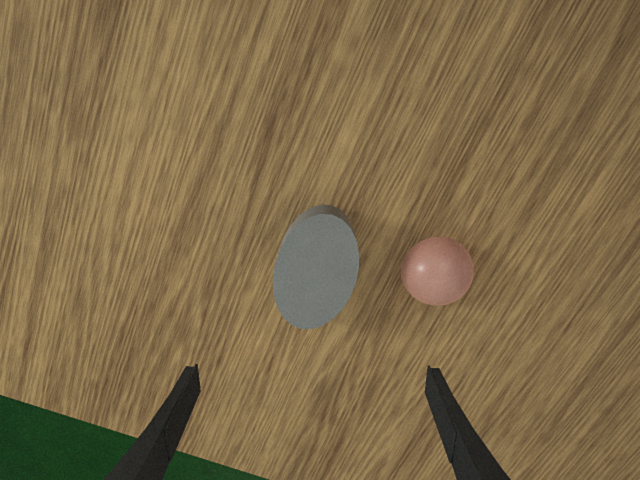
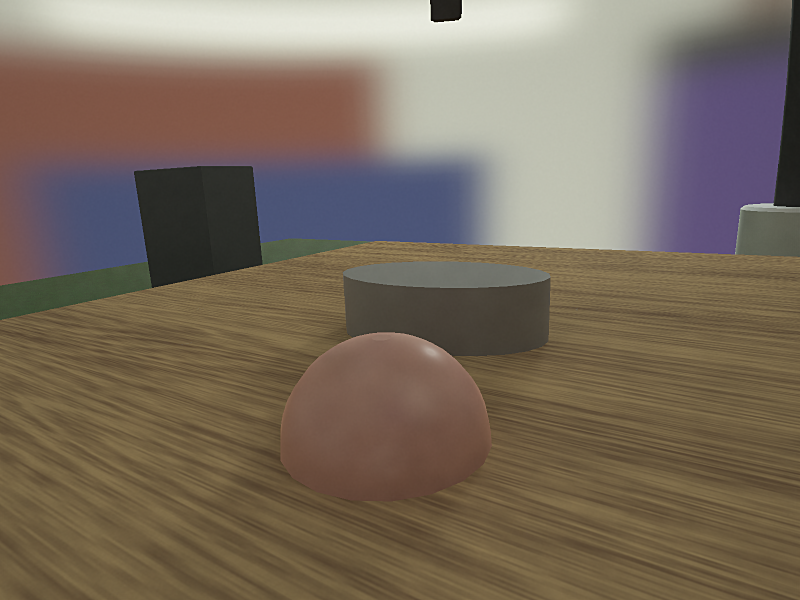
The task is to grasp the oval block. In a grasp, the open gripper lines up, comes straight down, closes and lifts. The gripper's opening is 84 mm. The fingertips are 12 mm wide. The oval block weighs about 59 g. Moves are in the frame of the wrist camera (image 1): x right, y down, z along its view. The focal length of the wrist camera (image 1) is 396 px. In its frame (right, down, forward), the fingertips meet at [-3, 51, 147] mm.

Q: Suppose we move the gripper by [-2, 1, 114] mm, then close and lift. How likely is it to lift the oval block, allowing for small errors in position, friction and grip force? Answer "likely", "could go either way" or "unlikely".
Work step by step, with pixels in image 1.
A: Open fingertips: [248, 318] and [376, 319]
Their height above the table: 10 mm
Way in: clear.
The fingers overlap it by 13 mm from their tips.
They meet a corner or a slope.
That's too steep for friction to hold.
Answer: unlikely

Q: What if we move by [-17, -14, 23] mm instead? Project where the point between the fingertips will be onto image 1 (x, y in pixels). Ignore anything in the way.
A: [274, 326]

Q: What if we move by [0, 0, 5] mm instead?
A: [312, 374]

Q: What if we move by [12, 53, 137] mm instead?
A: [333, 385]

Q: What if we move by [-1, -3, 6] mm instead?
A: [309, 365]

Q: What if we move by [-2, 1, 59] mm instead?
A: [310, 339]

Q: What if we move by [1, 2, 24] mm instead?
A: [315, 362]

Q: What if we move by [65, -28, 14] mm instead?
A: [473, 296]
